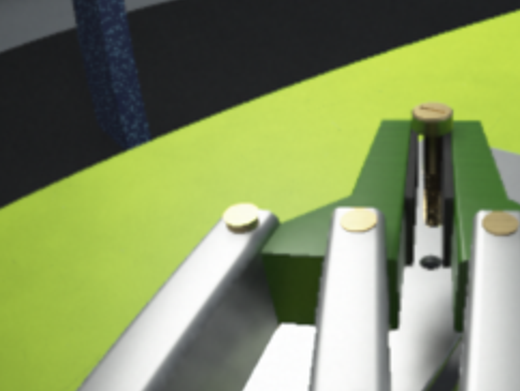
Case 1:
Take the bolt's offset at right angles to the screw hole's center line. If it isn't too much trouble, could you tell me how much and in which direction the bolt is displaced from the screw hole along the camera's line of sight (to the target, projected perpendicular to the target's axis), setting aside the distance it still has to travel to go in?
1.6 mm toward the camera

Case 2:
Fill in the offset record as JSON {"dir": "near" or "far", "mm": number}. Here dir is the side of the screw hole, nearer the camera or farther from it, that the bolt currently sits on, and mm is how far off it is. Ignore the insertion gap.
{"dir": "near", "mm": 1.6}
